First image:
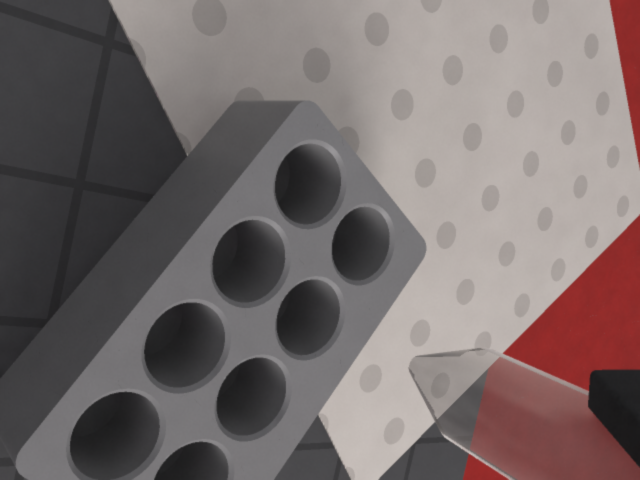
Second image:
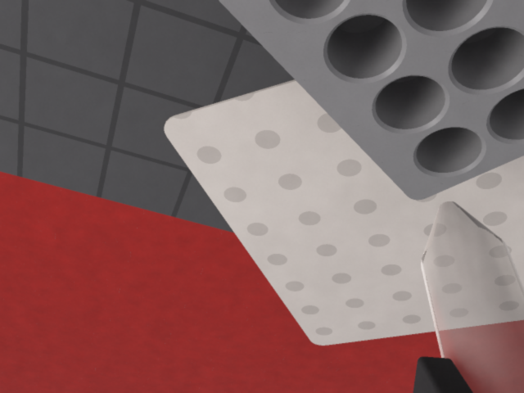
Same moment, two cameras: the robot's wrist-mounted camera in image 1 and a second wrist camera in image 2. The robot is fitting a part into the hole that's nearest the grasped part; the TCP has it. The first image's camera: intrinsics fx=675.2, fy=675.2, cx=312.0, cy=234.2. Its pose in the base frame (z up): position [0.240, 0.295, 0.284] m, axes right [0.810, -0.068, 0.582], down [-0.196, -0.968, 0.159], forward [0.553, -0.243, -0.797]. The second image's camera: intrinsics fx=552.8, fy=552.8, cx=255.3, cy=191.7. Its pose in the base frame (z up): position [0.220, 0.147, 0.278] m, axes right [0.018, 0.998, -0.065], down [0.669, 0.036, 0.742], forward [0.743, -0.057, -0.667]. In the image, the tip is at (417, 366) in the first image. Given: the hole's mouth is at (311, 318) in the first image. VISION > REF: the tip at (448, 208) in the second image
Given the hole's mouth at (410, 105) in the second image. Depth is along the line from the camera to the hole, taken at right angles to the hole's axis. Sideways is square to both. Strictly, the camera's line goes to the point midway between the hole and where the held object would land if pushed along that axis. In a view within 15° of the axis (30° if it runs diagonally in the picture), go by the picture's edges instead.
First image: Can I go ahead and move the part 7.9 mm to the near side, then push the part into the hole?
No. That move goes the wrong way. Swing the part's rear end 3° toward the top of the picture and 6° to the far side, pivoting on its tip. Move the part 7.9 mm to the far side. Then guide it straight in.
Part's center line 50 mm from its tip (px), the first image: (546, 435)
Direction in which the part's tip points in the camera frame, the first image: [-0.49, -0.16, 0.86]
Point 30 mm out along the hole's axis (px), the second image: (419, 152)
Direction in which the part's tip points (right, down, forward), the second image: [0.05, -0.66, 0.75]
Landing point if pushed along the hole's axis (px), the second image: (423, 94)
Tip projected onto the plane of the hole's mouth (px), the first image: (296, 312)
